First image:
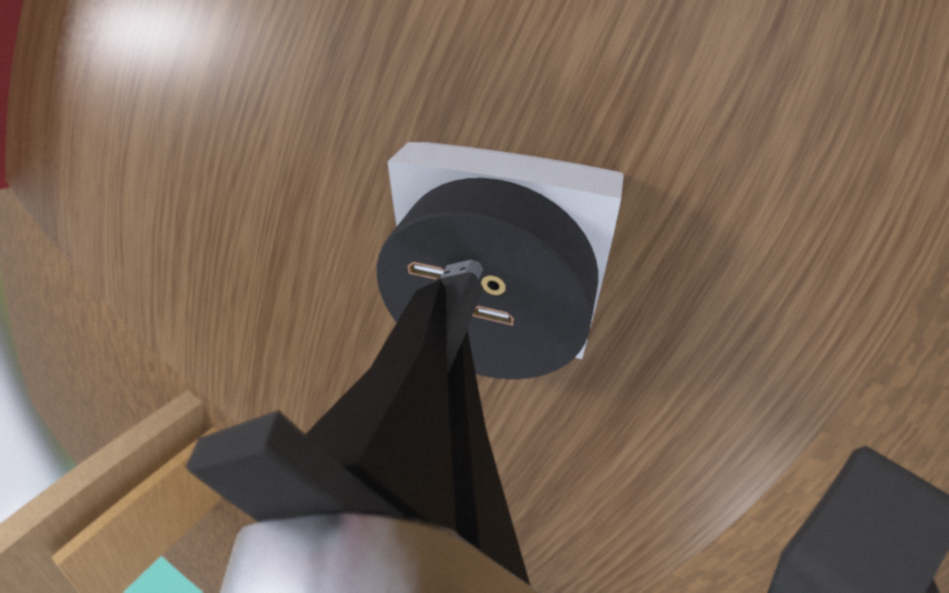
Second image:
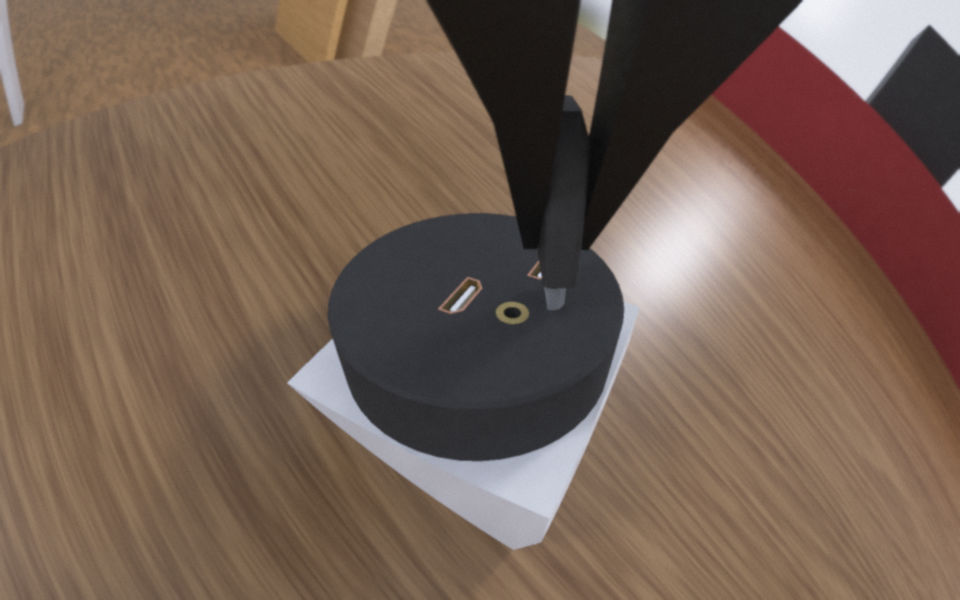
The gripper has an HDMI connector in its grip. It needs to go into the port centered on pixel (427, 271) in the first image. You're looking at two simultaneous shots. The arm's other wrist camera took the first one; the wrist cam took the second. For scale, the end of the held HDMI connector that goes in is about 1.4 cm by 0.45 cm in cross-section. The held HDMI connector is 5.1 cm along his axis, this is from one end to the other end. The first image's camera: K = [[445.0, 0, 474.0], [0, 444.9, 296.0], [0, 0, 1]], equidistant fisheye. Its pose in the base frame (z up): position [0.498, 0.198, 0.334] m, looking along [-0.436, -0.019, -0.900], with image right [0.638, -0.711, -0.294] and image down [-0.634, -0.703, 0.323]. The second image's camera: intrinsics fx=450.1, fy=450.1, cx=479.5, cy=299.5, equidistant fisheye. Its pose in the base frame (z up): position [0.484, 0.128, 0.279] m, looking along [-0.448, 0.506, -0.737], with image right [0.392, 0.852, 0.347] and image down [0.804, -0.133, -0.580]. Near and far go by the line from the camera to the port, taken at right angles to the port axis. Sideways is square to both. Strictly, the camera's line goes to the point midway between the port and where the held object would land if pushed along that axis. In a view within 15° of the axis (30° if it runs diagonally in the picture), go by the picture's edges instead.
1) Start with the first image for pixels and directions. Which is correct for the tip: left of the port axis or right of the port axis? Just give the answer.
right
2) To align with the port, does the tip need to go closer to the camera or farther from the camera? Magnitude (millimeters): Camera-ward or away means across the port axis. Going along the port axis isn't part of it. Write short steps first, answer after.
The first image: tip at (462, 267), port at (427, 271)
The second image: tip at (553, 292), port at (547, 264)
Let g be the gap along the axis, d the offset away from the first image's camera, and s the offset to the right in the first image
s ≈ 9.4 mm
In the first image it looks -7.2 mm out along the axis: 0.74 g + 0.68 d - 0.03 s = -7.2
In the second image it looks 2.4 mm across the axis (right is positive): -0.72 d - 0.69 s = 2.4
Solving: g = 2.0 mm, d = -12.3 mm
=> 12.3 mm farther
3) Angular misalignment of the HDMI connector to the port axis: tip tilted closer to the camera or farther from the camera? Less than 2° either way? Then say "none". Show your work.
If it were straight, the HDMI connector would be seen about 45° from end-on
It's seen about 46° from end-on
Its tail end leans 46 - 45 = 1° farther from the camera, so its tip points closer to the camera
=> none
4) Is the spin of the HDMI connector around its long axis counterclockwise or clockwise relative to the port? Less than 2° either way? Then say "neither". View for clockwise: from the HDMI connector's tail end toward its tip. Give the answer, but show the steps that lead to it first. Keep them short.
Across its tip, its midline runs from (459, 261) to (465, 272)
Matched to the port, that would run from (462, 261) to (462, 272)
So it's rolled about 28° counterclockwise
=> counterclockwise
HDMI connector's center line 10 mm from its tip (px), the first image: (452, 287)
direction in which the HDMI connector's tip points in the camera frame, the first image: [0.30, -0.69, 0.66]
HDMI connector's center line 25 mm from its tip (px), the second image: (559, 209)
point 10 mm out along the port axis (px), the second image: (550, 235)
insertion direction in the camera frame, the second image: [0.01, 0.77, 0.64]
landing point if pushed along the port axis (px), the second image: (552, 298)
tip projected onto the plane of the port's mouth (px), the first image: (464, 263)
